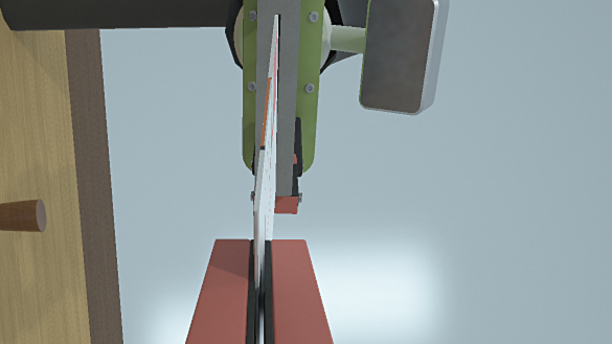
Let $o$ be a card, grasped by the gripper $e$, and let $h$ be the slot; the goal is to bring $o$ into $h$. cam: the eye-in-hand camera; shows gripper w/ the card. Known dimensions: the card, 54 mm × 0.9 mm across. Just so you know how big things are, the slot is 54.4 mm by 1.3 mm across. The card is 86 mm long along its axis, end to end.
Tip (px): (275, 112)
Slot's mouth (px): (276, 101)
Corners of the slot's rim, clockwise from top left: (276, 17), (280, 17), (275, 176), (271, 176)
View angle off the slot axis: 11°
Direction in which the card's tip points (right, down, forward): [0.06, -0.69, 0.72]
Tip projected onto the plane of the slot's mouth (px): (277, 90)
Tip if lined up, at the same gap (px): (274, 125)

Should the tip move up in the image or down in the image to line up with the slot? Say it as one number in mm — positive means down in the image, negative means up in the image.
+3.7

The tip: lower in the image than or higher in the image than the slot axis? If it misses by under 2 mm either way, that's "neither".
Higher

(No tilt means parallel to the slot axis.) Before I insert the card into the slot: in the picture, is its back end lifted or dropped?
Dropped

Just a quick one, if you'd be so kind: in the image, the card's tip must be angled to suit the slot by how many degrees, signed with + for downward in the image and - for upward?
+15°

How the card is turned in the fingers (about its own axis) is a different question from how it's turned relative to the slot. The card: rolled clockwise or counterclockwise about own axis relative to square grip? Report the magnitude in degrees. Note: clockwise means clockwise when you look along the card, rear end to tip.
Counterclockwise, 1°

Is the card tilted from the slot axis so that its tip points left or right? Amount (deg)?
Right, 1°

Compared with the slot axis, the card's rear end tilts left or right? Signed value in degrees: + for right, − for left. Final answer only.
-1
